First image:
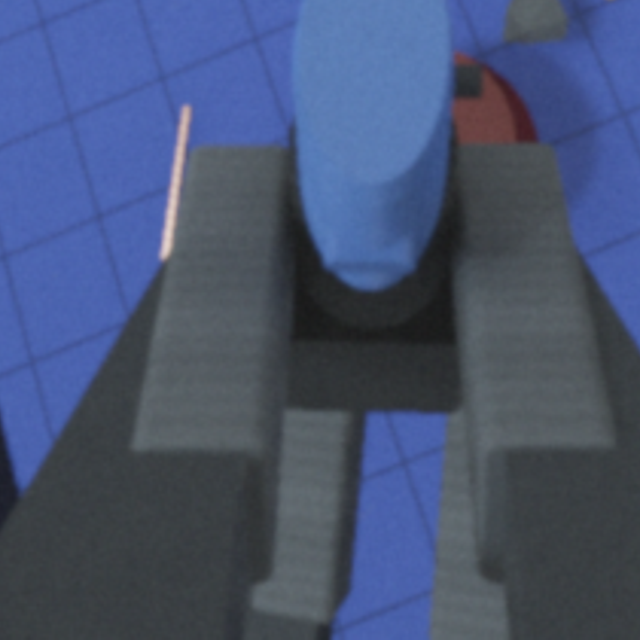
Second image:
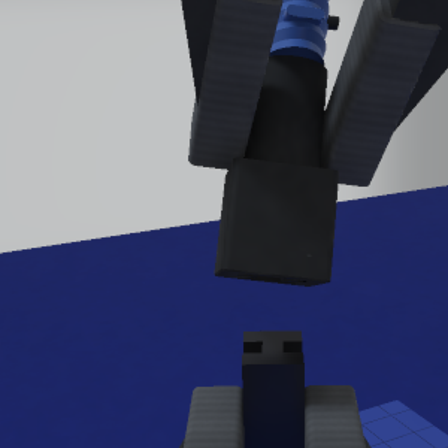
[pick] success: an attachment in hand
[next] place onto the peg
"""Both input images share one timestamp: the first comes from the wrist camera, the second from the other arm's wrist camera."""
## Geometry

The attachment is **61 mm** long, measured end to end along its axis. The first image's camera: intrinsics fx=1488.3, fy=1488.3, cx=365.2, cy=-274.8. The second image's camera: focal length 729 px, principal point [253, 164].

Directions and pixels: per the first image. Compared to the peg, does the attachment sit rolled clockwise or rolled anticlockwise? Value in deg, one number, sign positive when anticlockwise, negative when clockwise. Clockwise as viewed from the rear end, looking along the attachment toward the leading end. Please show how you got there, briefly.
Across its leading end, its midline runs from [282, 317] to [461, 322]
Matched to the peg, that would run from [284, 306] to [460, 332]
So it's rolled about 7° anticlockwise
Final answer: 7
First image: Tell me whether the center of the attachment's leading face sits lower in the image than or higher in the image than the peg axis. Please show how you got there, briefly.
Leading end at [372, 319], peg at [395, 312]
Gap along the axis ≈ 14.3 mm
Pushed straight on, it lands at [393, 299]
Its miss has a component of 12.8 px toward the top of the picture
Scale that way ≈ 8.58 px/mm
Offset = 12.8 / 8.58 = 1.5 mm
Final answer: Higher
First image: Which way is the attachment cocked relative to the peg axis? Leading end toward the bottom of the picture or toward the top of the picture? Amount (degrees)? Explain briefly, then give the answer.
Leading end at [372, 319]
50 mm back along its center line: [373, 107]
If it were straight, that would be at [261, 425]
The difference has a component of 308.4 px toward the top of the picture
At about 12.26 px/mm, that's 308.4 / 12.26 = 25.2 mm
Its rear end leans asin(25.2 / 50) = 30° that way, so its leading end points toward the bottom of the picture
Final answer: Down, 30°
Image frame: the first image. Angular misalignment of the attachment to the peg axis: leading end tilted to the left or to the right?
Left
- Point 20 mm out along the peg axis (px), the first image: [365, 343]
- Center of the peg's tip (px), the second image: [272, 347]
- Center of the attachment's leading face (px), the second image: [269, 279]
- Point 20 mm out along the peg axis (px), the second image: [271, 255]
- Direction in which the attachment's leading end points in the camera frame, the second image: [-0.10, 0.97, -0.22]
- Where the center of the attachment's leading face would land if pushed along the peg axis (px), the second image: [270, 343]
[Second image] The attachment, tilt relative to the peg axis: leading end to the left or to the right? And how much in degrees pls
Left, 7°
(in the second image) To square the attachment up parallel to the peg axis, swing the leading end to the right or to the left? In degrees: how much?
Right, 7°
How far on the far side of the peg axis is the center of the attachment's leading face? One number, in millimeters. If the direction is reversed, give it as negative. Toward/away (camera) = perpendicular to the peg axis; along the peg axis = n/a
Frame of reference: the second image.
1.5
